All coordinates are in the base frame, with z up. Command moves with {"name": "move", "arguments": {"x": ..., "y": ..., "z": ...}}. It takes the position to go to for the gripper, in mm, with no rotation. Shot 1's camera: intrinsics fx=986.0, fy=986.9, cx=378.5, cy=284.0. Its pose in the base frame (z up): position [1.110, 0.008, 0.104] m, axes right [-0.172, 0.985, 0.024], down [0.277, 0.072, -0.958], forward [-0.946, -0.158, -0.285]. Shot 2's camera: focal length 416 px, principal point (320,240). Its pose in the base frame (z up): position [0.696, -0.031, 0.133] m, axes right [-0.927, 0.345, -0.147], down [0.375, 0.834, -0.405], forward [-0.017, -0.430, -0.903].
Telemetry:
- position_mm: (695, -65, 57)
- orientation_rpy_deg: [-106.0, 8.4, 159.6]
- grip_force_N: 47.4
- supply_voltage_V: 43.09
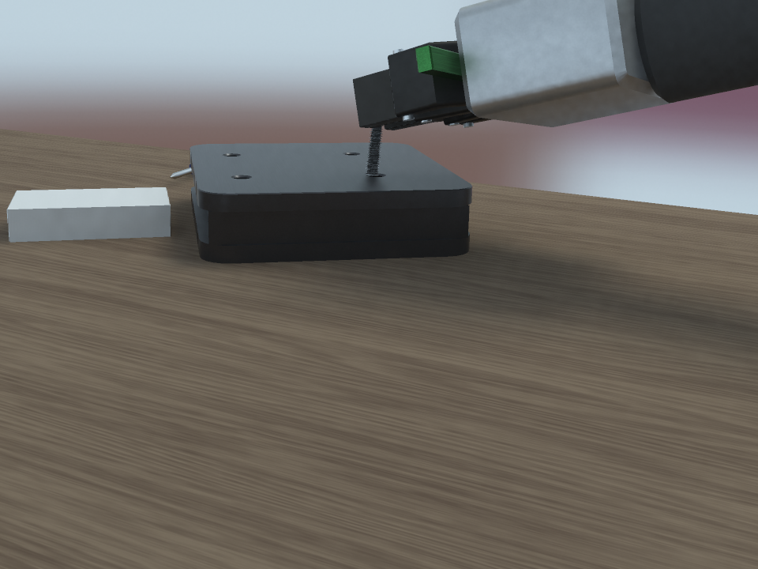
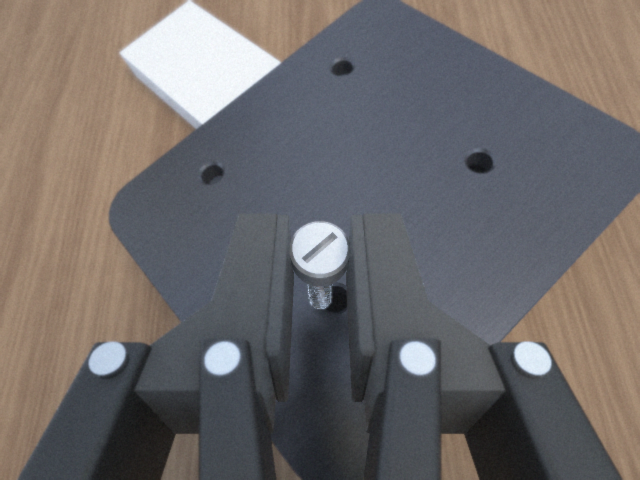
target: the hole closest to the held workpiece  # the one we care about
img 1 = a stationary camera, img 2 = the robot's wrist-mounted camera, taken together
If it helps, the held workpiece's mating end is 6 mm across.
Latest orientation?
[-106.0, 8.4, 159.6]
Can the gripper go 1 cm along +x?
{"name": "move", "arguments": {"x": 705, "y": -65, "z": 57}}
